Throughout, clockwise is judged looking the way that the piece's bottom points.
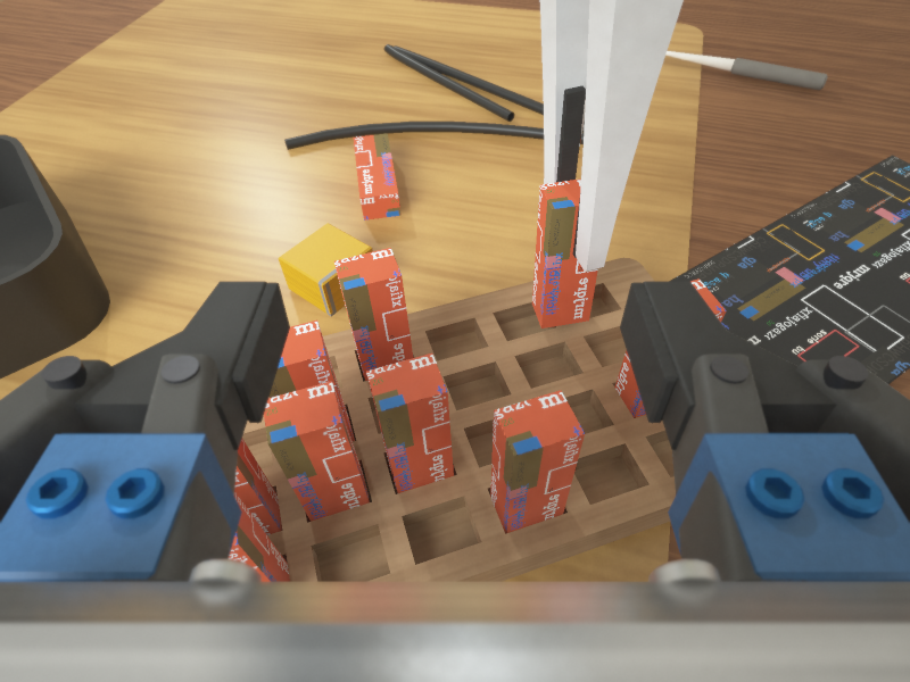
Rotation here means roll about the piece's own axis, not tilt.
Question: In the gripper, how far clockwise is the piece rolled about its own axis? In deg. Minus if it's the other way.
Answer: 6.5

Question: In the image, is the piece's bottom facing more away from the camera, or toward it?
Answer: away
